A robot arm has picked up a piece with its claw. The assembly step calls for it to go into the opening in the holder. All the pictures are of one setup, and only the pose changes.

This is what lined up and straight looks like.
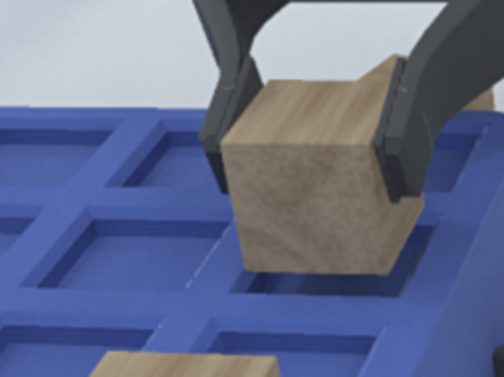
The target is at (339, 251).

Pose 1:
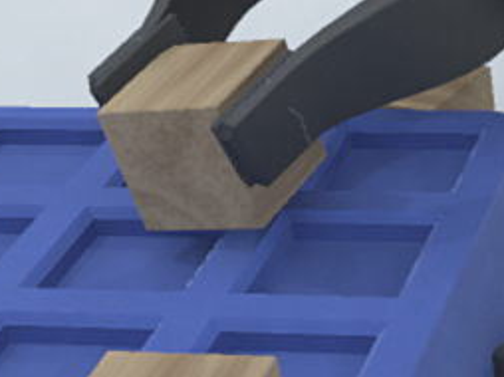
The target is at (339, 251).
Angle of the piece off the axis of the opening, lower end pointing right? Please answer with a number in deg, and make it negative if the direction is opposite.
10
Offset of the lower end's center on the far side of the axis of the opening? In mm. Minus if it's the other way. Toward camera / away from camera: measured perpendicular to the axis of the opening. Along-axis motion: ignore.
26
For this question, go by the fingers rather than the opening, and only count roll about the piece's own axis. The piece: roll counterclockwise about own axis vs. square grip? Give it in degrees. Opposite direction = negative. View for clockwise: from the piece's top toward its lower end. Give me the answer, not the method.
20
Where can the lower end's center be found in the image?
(238, 193)
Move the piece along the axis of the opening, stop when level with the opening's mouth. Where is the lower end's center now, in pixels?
(241, 208)
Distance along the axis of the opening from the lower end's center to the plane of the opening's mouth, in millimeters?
3 mm

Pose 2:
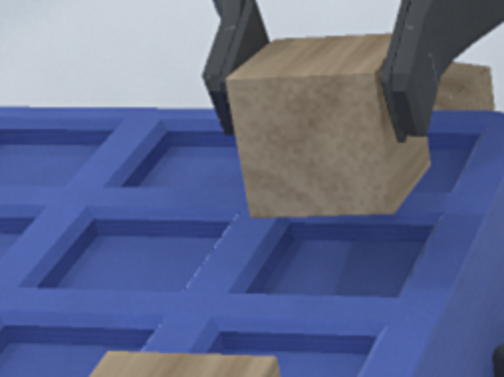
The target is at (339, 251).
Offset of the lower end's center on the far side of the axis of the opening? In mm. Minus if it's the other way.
3
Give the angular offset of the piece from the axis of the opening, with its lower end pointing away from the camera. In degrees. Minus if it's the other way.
-8
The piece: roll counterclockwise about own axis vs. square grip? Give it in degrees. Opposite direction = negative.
0
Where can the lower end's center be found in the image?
(343, 191)
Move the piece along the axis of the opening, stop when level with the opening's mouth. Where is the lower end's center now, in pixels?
(351, 242)
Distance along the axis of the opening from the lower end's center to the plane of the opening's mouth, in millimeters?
11 mm

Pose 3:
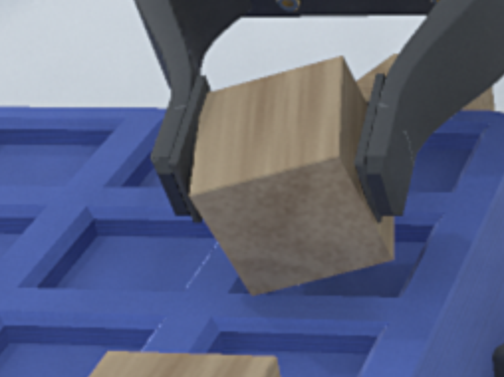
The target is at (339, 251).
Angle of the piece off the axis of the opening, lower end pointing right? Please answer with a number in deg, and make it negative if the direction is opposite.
15
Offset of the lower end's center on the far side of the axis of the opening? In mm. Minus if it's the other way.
-4
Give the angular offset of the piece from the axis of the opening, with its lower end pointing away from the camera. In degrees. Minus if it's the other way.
14
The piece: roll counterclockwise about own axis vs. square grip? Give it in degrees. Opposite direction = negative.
10
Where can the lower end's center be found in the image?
(325, 227)
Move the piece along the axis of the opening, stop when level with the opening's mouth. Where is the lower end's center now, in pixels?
(331, 263)
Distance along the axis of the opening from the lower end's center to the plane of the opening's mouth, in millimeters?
8 mm

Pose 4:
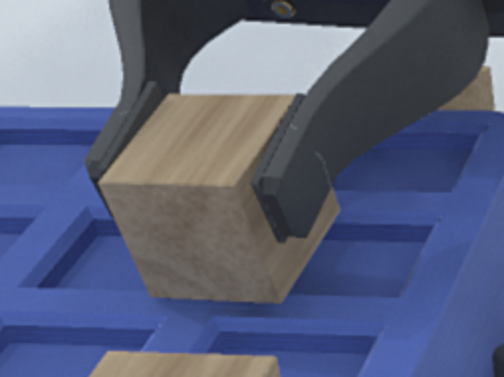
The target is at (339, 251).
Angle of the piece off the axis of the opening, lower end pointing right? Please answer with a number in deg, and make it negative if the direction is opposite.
9
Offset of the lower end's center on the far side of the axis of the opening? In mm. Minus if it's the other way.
-3
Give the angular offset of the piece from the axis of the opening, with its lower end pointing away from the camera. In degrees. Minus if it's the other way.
7
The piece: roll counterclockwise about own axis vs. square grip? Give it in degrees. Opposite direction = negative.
0
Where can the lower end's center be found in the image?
(247, 254)
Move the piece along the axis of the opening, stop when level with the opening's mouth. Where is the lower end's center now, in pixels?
(251, 273)
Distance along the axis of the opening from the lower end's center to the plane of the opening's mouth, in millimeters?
4 mm

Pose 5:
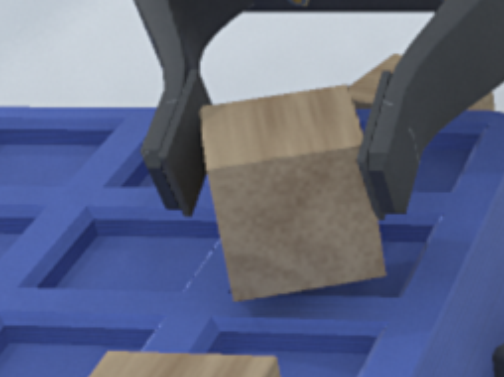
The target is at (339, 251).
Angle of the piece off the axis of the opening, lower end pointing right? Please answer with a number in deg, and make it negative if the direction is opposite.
0
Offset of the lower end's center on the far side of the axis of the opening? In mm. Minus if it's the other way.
-8
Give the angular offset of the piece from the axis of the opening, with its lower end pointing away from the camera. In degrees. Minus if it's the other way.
0
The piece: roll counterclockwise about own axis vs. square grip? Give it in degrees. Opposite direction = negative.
23
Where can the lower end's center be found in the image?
(303, 255)
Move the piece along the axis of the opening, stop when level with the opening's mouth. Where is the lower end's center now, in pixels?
(306, 275)
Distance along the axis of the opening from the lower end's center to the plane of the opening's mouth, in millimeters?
4 mm

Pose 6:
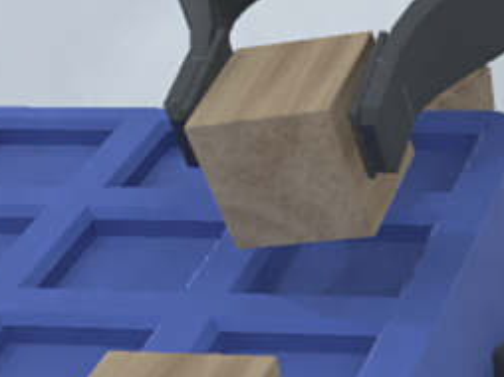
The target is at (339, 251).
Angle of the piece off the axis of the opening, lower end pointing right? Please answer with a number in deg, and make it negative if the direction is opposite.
10
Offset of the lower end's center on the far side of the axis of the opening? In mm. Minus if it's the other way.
-3
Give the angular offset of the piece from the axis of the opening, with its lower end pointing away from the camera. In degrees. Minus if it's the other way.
3
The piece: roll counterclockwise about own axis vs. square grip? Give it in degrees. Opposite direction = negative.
0
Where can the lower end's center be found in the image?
(327, 201)
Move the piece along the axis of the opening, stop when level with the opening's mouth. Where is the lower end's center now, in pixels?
(337, 258)
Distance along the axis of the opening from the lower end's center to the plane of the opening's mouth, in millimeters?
13 mm

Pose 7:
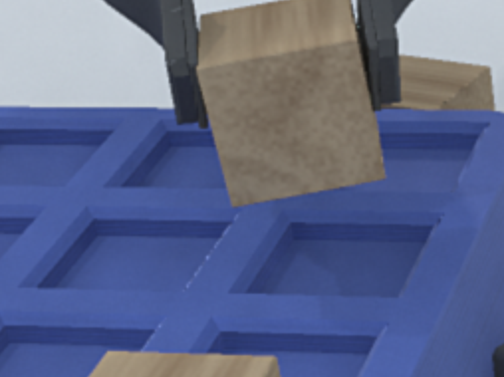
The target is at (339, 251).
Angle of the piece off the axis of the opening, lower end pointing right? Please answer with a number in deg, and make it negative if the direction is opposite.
3
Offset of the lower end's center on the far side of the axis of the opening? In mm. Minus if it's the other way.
-3
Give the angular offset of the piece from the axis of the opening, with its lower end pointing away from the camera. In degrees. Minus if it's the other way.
-2
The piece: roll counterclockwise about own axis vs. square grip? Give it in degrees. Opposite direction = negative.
-2
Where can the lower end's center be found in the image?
(307, 163)
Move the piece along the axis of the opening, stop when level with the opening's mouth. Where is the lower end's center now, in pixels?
(324, 260)
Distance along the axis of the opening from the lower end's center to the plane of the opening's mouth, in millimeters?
21 mm
